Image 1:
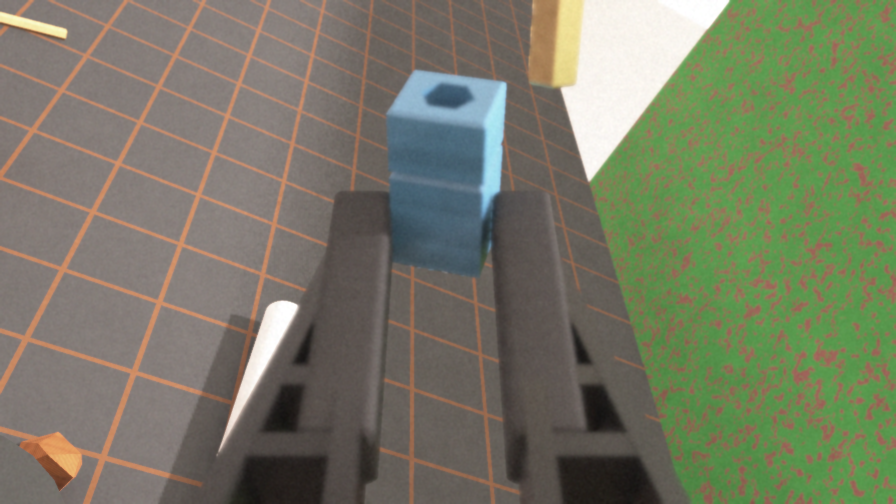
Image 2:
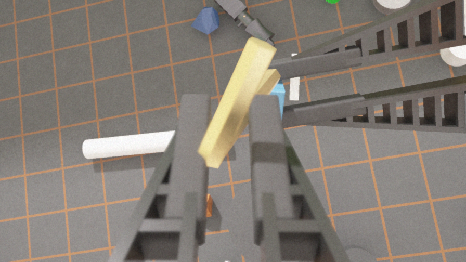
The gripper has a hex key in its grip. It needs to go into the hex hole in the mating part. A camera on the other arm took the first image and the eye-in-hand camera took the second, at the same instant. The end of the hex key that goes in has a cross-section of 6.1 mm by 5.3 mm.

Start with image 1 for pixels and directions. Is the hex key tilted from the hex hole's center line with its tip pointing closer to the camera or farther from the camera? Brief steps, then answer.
If it were straight, the hex key would be seen about 62° from end-on
It's seen about 74° from end-on
Its rear end leans 74 - 62 = 12° farther from the camera, so its tip points closer to the camera
=> Closer
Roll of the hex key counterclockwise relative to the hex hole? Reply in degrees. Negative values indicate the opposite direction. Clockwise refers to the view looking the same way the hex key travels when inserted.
-20
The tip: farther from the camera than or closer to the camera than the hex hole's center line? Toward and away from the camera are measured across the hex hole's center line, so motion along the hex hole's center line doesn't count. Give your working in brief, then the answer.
Image 1: tip at (551, 81), hex hole at (448, 95)
Image 2: tip at (272, 76), hex hole at (268, 106)
Let g be the gap along the axis, d the offset away from image 1's camera, and s the offset to the right in image 1
s ≈ 11.9 mm
In image 1 it looks 1.7 mm out along the axis: 0.87 g + 0.49 d - 0.03 s = 1.7
In image 2 it looks 2.5 mm across the axis (right is positive): -1.0 d + 0.02 s = 2.5
Solving: g = 3.6 mm, d = -2.3 mm
=> Closer
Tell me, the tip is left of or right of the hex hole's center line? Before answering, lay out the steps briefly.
Tip at (551, 81), hex hole at (448, 95)
Gap along the axis ≈ 3.6 mm
Pushed straight in, it lands at (548, 109)
Its miss has a component of 101.6 px right
Scale that way ≈ 8.55 px/mm
Offset = 101.6 / 8.55 = 11.9 mm
=> Right
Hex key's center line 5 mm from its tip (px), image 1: (555, 37)
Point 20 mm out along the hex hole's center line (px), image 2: (270, 122)
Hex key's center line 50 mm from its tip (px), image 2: (237, 119)
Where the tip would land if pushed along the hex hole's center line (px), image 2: (272, 74)
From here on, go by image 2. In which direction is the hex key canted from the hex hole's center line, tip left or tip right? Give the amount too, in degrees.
Right, 12 degrees
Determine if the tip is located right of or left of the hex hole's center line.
Right
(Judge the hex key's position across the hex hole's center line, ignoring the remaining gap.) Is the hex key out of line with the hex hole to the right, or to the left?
right
